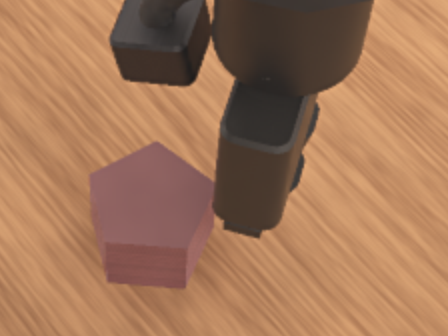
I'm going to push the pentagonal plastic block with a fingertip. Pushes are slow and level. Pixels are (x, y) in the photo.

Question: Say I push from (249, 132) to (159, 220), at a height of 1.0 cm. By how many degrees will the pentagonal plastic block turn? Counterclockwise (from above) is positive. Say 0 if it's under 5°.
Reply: 0
